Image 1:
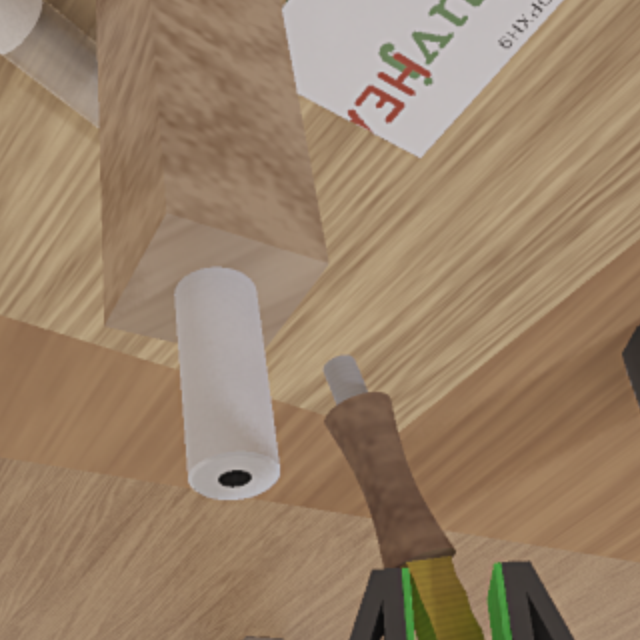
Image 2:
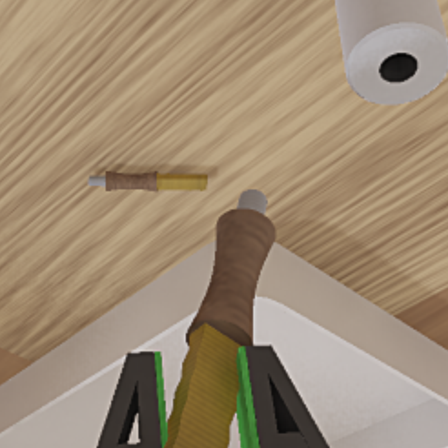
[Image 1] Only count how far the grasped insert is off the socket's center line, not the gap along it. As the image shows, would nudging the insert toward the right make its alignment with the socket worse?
Yes

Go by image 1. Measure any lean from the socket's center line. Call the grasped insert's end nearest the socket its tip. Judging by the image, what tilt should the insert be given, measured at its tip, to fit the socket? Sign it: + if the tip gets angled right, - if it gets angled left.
11°

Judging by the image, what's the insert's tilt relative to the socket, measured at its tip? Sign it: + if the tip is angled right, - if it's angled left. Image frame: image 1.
-11°

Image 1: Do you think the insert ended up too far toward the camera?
Yes

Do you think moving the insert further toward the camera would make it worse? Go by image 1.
Yes

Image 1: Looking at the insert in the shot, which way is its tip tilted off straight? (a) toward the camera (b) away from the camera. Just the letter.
a

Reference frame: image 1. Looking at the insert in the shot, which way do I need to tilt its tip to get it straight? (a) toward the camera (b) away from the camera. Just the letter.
b
